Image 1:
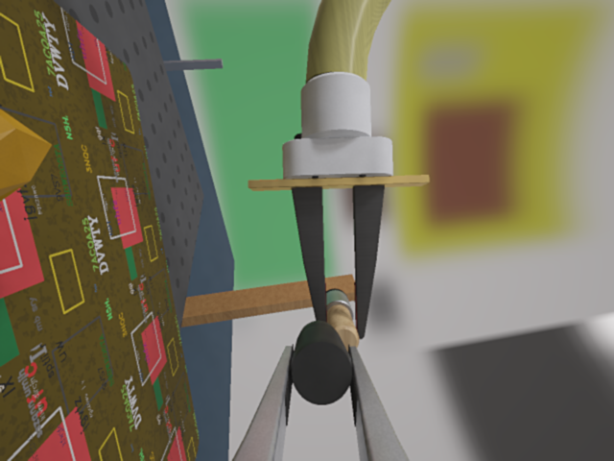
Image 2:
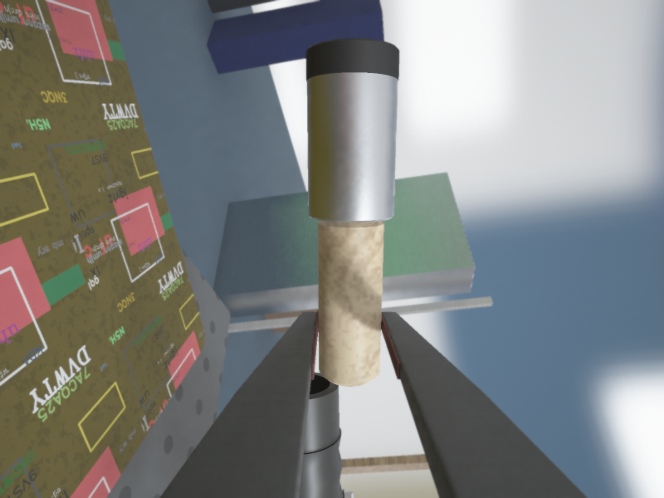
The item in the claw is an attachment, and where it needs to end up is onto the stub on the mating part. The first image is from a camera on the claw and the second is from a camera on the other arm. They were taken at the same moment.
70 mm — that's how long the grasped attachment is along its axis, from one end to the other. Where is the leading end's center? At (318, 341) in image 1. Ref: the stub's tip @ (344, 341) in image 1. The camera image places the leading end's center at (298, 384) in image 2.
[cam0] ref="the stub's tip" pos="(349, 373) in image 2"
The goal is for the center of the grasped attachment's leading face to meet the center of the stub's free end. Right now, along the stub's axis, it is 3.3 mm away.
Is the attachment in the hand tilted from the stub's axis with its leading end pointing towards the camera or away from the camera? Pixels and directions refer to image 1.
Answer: away

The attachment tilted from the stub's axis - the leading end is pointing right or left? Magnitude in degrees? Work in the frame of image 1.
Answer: left, 2°

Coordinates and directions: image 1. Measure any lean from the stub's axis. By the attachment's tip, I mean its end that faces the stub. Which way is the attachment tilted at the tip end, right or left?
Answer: Left

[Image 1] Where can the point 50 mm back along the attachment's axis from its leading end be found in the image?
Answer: (320, 361)

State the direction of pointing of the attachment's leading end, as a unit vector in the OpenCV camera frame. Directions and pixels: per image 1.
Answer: [-0.01, 0.15, 0.99]

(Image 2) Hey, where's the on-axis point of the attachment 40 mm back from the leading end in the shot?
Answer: (301, 494)

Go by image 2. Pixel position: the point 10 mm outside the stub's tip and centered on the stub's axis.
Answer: (348, 398)

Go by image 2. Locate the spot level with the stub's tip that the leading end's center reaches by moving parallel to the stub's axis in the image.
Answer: (298, 375)

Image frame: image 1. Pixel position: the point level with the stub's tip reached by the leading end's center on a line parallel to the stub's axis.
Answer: (318, 339)
